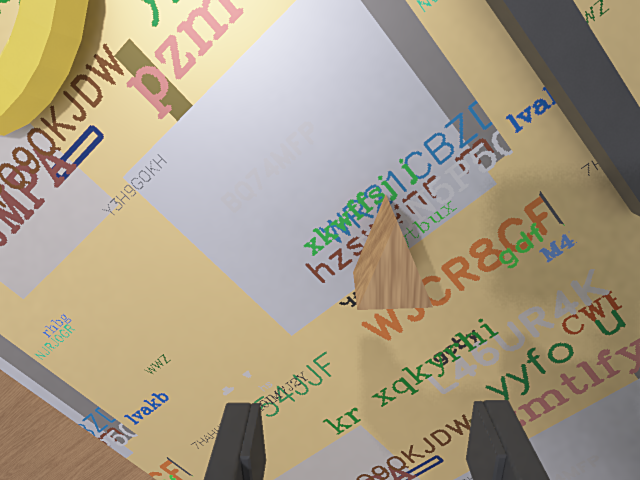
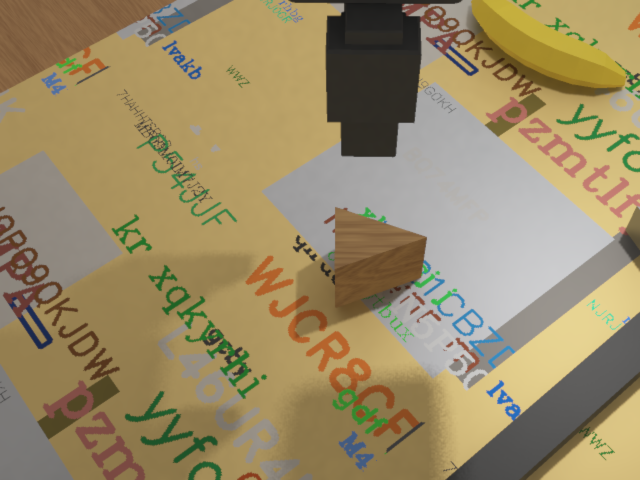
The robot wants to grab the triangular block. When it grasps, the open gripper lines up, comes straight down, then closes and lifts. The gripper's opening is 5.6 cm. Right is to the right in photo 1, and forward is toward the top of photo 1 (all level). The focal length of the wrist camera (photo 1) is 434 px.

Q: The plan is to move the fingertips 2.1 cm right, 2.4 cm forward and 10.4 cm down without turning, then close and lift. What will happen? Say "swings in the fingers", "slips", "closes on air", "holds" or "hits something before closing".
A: holds
